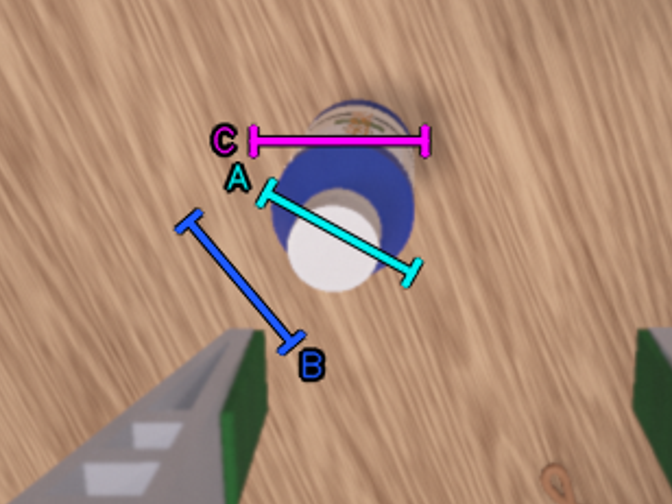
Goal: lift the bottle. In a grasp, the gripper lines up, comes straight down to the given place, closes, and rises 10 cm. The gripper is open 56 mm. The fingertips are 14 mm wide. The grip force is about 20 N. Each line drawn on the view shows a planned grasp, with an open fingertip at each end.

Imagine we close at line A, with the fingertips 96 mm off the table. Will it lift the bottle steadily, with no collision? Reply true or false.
true
